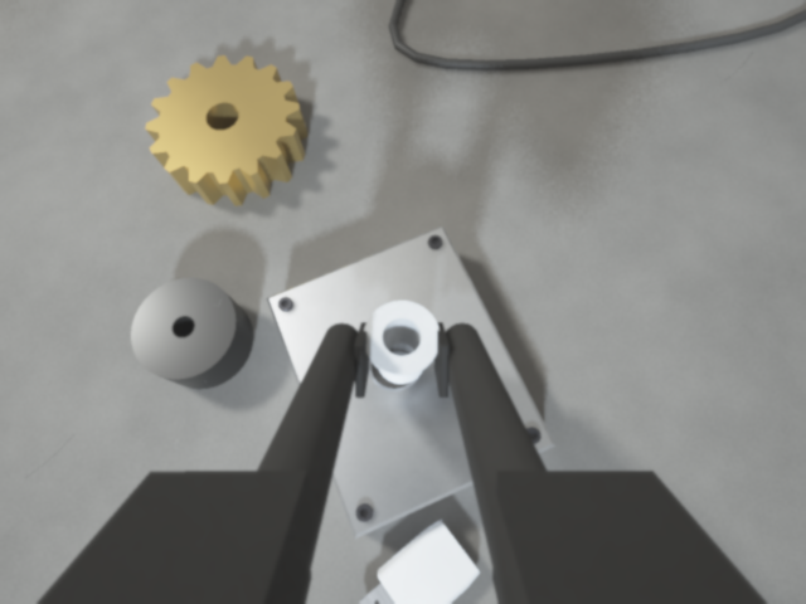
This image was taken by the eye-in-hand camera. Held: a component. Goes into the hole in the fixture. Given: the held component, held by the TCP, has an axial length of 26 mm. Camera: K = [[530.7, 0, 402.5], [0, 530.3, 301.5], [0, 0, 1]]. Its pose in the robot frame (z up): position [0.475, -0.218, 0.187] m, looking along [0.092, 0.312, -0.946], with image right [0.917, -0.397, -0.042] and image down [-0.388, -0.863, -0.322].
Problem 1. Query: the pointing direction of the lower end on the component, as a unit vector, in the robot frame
[-0.05, 0.01, -1.00]
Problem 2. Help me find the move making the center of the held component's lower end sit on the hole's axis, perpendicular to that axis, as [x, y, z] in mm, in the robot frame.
[-2.0, 1.7, 0.0]
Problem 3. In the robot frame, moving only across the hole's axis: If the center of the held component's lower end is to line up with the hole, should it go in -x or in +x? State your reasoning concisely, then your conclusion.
Move right ≈ -2.5 mm, along [0.92, -0.40, 0.00]
Move down in the image ≈ -0.8 mm, along [-0.40, -0.92, 0.00]
x: -2.5 × 0.92 + -0.8 × -0.4 = -2.0 mm
Answer: -x
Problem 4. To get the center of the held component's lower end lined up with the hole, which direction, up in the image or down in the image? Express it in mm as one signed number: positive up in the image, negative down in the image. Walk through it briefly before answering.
Lower end at (401,359), hole at (394,363)
Gap along the axis ≈ 9.2 mm
Pushed straight in, it lands at (402,366)
Its miss has a component of 2.3 px down in the image
Scale that way ≈ 3.08 px/mm
Offset = 2.3 / 3.08 = 0.7 mm
Answer: 0.7
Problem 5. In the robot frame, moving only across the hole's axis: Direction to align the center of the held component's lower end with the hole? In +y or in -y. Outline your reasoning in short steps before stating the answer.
Move right ≈ -2.5 mm, along [0.92, -0.40, 0.00]
Move down in the image ≈ -0.8 mm, along [-0.40, -0.92, 0.00]
y: -2.5 × -0.4 + -0.8 × -0.92 = 1.7 mm
Answer: +y
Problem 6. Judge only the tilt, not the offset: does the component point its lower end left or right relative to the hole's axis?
Left
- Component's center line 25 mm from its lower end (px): (401,337)
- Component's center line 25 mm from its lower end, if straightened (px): (396,338)
